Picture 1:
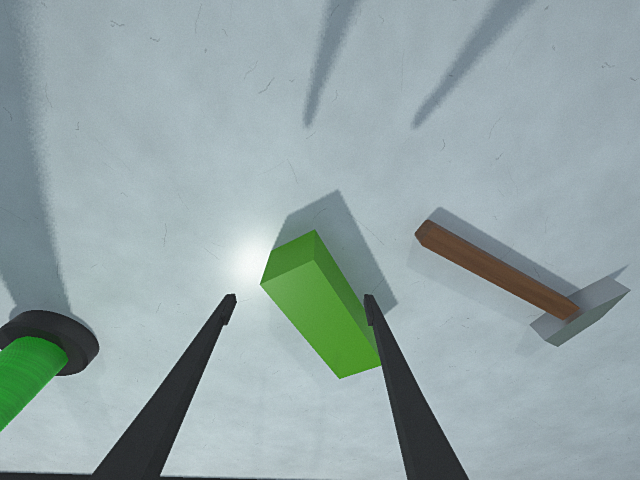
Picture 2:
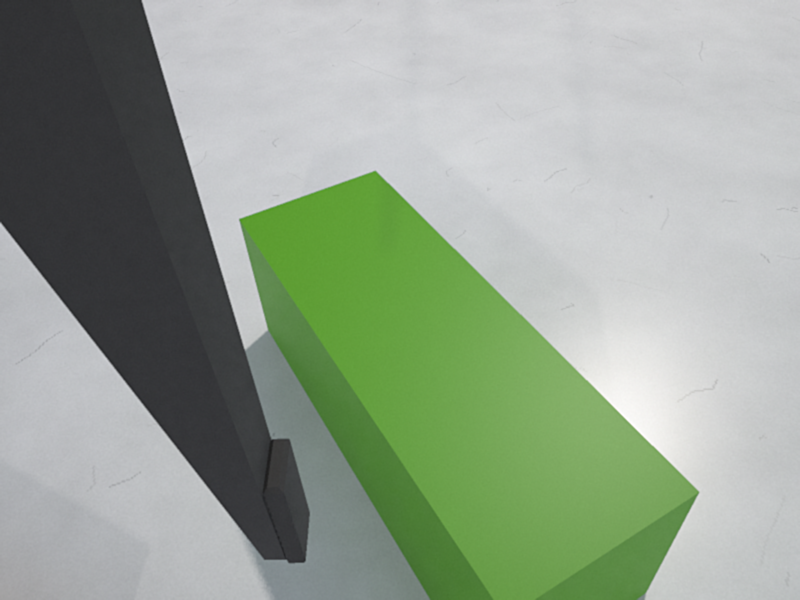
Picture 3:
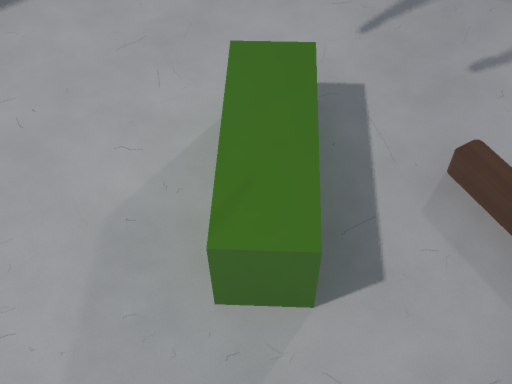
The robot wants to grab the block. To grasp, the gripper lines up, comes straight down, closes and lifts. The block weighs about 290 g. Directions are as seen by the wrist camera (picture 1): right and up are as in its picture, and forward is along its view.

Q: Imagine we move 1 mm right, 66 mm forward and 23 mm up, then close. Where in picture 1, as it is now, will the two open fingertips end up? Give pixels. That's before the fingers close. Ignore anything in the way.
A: [266, 249] and [350, 250]

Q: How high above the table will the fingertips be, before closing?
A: 30 mm

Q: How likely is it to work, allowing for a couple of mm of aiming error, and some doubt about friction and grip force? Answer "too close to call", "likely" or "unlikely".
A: unlikely

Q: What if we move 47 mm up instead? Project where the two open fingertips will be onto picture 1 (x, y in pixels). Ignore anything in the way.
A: [236, 209] and [363, 209]

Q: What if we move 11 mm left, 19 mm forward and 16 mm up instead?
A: [227, 264] and [339, 265]

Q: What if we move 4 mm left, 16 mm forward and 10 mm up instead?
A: [238, 274] and [351, 275]

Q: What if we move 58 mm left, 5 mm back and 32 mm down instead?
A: [120, 361] and [253, 361]

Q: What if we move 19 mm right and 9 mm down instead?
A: [271, 315] and [398, 315]

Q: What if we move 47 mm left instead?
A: [149, 297] and [276, 298]

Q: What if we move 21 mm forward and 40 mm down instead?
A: [247, 354] and [357, 355]

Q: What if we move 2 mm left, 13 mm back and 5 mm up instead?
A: [223, 294] and [365, 295]
